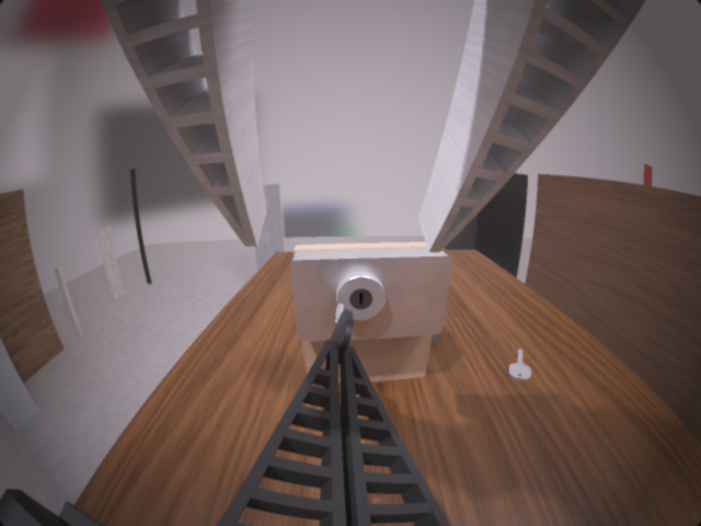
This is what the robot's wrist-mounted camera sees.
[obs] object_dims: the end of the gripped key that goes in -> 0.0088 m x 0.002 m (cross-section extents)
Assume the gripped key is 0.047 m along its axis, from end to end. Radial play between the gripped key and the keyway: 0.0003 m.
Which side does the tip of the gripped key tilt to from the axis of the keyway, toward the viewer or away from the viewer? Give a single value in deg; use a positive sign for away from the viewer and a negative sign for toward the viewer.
0

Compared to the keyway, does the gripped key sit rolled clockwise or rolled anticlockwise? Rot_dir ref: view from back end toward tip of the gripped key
clockwise

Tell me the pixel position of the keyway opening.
x=361, y=299

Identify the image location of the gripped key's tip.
x=338, y=307

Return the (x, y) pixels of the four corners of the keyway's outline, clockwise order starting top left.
x=359, y=292, x=363, y=292, x=363, y=305, x=359, y=305

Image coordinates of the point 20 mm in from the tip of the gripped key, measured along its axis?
x=339, y=324

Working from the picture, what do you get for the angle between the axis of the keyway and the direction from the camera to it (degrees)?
26°

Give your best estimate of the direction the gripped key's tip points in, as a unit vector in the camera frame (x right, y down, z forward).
[-0.05, -0.31, 0.95]

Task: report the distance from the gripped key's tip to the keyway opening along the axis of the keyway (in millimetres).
10.2 mm

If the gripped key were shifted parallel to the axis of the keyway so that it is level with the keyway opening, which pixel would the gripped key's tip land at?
x=338, y=300

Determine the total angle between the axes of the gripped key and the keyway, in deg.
0°
